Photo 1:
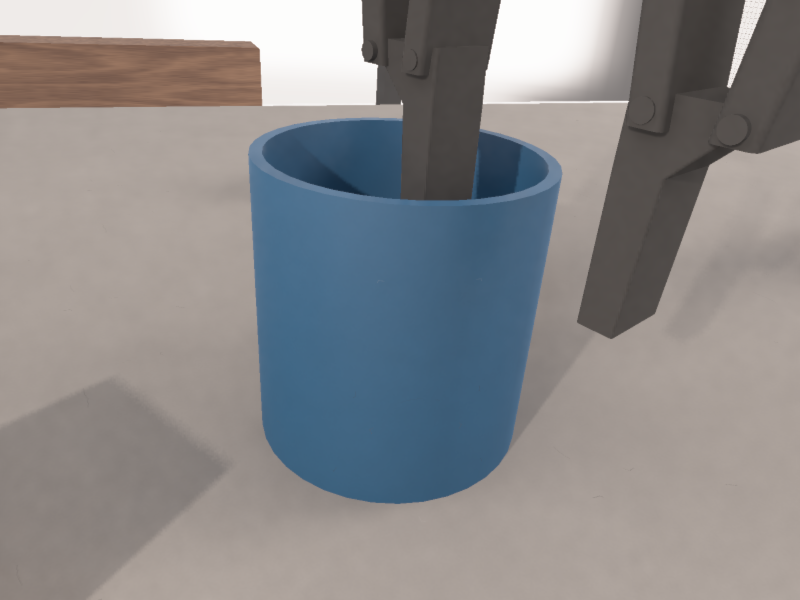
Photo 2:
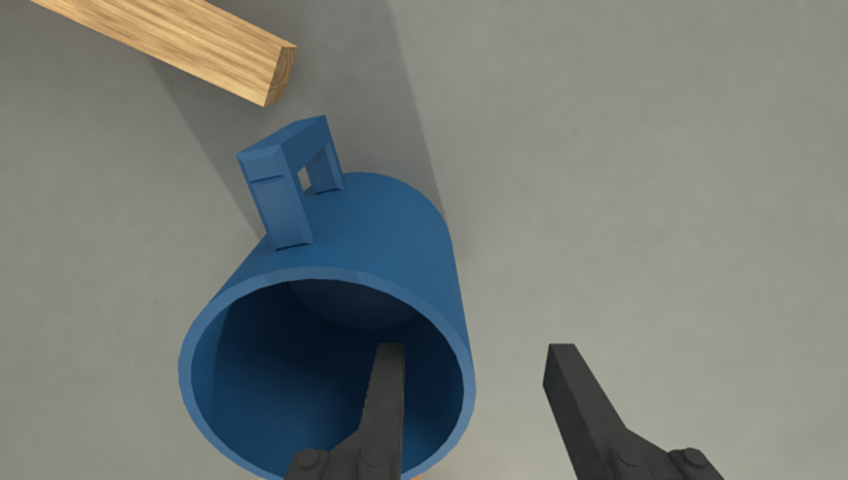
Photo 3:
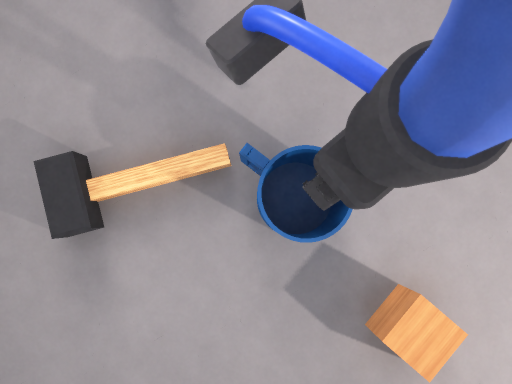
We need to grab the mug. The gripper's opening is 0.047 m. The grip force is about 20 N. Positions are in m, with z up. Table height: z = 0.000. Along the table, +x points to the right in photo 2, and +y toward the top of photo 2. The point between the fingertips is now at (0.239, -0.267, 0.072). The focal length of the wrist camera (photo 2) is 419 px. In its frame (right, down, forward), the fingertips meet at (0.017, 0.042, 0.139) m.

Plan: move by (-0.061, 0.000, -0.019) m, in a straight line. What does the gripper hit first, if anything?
The mug

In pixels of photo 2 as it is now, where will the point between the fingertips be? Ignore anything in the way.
(305, 330)

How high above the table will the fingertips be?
0.053 m

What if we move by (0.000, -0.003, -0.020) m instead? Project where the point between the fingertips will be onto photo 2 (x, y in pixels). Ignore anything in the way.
(468, 336)

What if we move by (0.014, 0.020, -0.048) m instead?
(496, 247)

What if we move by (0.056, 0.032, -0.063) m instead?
(588, 209)

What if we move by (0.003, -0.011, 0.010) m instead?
(485, 412)
